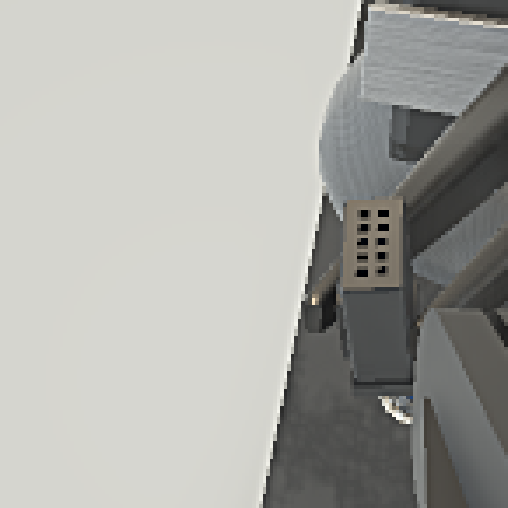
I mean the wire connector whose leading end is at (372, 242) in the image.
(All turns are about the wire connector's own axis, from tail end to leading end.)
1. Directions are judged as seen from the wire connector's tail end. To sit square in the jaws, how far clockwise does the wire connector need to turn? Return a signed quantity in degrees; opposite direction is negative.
-19
